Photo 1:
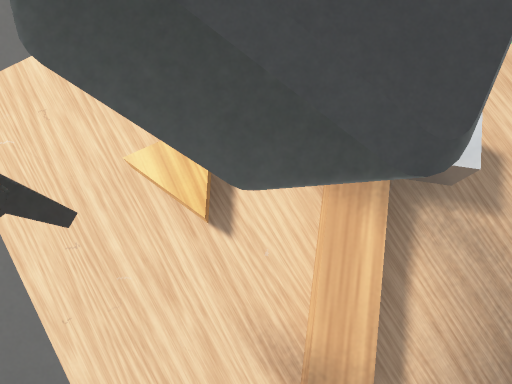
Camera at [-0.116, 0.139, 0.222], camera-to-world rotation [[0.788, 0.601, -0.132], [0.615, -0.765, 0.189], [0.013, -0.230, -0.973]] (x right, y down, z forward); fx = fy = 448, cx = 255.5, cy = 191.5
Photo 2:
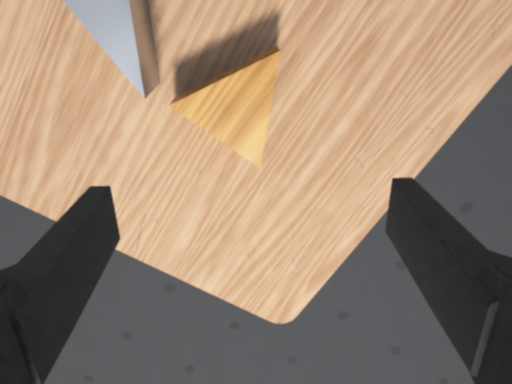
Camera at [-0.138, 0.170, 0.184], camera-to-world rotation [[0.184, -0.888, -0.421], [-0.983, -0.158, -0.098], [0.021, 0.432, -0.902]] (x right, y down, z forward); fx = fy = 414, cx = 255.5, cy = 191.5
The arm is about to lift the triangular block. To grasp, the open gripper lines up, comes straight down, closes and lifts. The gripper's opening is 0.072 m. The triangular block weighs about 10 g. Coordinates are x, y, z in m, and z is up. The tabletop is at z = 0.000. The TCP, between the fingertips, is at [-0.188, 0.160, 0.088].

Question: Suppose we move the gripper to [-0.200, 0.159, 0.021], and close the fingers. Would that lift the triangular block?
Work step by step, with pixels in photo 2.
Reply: Open fingertips: [160, 161] and [331, 157]
Their height above the table: 0.021 m
Way in: clear.
Between the pads: nothing. They close 0.005 m short of it.
Answer: No
